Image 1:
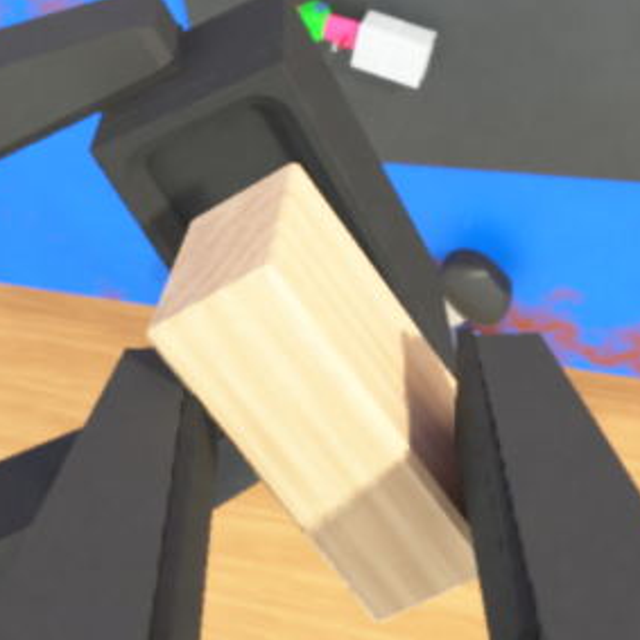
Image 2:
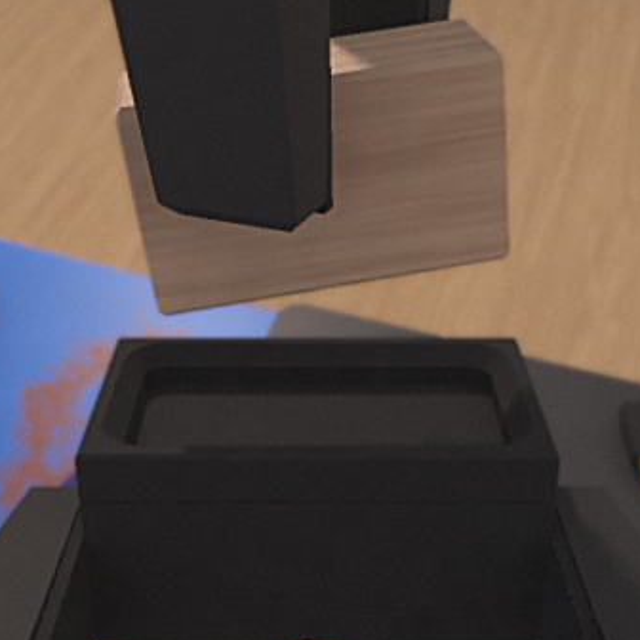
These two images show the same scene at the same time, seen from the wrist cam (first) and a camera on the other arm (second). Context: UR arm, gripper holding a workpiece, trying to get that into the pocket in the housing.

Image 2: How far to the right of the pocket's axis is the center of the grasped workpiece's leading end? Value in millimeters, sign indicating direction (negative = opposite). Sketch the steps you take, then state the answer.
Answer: Leading end at x=328, y=261, pocket at x=317, y=389
Gap along the axis ≈ 11.9 mm
Pushed straight in, it lands at x=327, y=360
Its miss has a component of 10.6 px to the right
Scale that way ≈ 9.37 px/mm
Offset = 10.6 / 9.37 = 1.1 mm
=> 1.1
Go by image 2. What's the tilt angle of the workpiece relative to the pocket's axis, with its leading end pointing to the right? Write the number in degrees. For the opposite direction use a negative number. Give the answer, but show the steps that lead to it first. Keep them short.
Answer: Leading end at x=328, y=261
10 mm back along its center line: x=317, y=173
If it were straight, that would be at x=328, y=170
The difference has a component of 11.6 px to the left
At about 9.99 px/mm, that's 11.6 / 9.99 = 1.2 mm
Its tail end leans asin(1.2 / 10) = 7° that way, so its leading end points to the right
=> 7
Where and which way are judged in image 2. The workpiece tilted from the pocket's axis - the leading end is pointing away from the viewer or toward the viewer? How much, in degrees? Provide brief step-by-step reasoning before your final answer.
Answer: Leading end at x=328, y=261
10 mm back along its center line: x=317, y=173
If it were straight, that would be at x=328, y=170
The difference has a component of 2.0 px toward the viewer
At about 3.43 px/mm, that's 2.0 / 3.43 = 0.6 mm
Its tail end leans asin(0.6 / 10) = 3° that way, so its leading end points away from the viewer
=> Away, 3 degrees
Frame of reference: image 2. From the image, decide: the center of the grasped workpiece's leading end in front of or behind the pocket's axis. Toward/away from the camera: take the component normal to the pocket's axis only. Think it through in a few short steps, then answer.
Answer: Image 2: leading end at x=328, y=261, pocket at x=317, y=389
Image 1: leading end at x=342, y=323, pocket at x=284, y=272
Let g be the gap along the axis, d the offset away from image 2's camera, and s the offset to the right in image 2
s ≈ 1.1 mm
In image 2 it looks 13.3 mm out along the axis: 0.85 g + 0.53 d = 13.3
In image 1 it looks 5.9 mm across the axis (right is positive): 0.89 d + 0.45 s = 5.9
Solving: g = 11.9 mm, d = 6.1 mm
=> Behind
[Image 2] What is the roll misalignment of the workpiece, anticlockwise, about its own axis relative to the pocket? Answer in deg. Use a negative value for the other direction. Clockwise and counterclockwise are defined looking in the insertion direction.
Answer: 8
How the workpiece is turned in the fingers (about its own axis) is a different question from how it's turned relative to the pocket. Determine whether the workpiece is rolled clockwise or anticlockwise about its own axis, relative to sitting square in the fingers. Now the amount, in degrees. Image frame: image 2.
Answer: Anticlockwise, 32 degrees
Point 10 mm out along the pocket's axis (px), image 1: x=284, y=326
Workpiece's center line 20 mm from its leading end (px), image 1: x=327, y=447
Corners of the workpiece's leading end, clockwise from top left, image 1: x=199, y=222, x=294, y=167, x=478, y=421, x=385, y=466
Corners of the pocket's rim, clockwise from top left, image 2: x=144, y=351, x=490, y=351, x=515, y=433, x=119, y=433
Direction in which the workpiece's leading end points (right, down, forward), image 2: [0.12, 0.88, 0.47]
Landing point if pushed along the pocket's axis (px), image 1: x=337, y=259
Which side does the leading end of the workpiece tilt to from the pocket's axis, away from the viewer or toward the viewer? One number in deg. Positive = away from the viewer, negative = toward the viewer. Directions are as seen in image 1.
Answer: 5
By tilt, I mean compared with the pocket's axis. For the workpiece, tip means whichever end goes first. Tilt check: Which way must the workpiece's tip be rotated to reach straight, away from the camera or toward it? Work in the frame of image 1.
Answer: The tip must be rotated 5° toward the camera.
